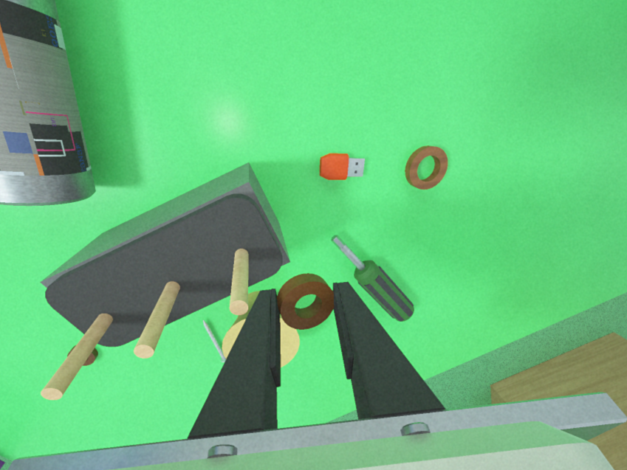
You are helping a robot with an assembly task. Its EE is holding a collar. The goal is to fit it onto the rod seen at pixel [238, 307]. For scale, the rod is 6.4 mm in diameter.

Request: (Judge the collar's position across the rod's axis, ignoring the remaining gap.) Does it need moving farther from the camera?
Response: Yes.
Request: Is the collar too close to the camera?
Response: Yes.
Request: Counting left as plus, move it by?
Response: 22.5 mm
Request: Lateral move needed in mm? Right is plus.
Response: -22.5 mm
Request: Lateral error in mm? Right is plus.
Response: 22.5 mm
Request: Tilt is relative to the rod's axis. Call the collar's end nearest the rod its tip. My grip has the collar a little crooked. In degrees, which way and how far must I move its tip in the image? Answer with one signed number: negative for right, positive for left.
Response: -8°
